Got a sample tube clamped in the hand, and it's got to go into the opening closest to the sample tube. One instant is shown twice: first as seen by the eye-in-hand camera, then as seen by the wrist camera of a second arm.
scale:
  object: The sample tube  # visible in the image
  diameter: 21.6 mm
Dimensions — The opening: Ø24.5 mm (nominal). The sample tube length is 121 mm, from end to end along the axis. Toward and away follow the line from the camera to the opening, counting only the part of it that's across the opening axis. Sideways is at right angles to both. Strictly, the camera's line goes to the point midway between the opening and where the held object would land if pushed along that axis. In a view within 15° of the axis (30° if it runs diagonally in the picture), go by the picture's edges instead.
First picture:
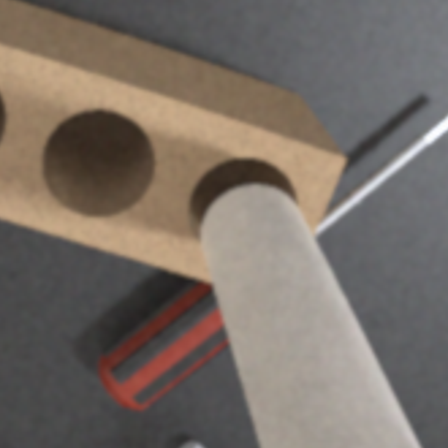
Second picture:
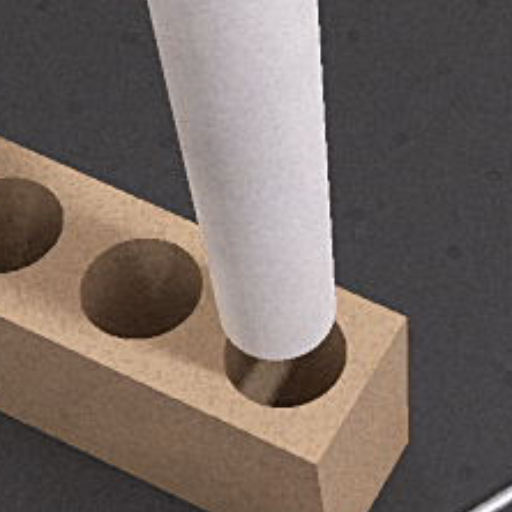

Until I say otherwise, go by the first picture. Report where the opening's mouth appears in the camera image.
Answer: (243, 210)
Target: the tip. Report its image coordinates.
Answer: (251, 231)
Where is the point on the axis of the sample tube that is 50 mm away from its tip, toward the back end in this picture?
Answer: (301, 356)
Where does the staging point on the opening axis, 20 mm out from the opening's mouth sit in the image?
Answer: (256, 244)
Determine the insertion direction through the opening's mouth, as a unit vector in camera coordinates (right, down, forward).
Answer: [0.00, -0.38, 0.93]
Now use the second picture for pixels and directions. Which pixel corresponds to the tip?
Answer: (278, 311)
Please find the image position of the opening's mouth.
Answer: (285, 353)
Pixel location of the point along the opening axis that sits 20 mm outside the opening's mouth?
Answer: (276, 299)
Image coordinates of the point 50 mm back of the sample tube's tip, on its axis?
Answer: (256, 157)
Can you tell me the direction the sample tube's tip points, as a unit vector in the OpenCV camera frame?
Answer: [-0.10, 0.45, 0.89]
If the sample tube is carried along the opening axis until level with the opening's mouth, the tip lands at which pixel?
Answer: (285, 350)
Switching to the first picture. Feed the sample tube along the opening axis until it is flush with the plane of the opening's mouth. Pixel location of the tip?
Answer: (242, 207)
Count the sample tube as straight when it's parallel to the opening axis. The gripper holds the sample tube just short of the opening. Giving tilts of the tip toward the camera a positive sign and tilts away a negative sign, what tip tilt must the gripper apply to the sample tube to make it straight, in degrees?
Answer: -3.8°
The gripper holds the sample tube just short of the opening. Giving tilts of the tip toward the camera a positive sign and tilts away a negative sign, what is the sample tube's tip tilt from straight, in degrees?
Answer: +3.8°
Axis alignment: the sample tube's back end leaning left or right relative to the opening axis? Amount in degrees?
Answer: Right, 0.7°
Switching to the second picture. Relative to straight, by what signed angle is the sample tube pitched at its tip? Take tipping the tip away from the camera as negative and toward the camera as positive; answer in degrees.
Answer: -3.8°
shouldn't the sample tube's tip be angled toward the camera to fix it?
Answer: yes
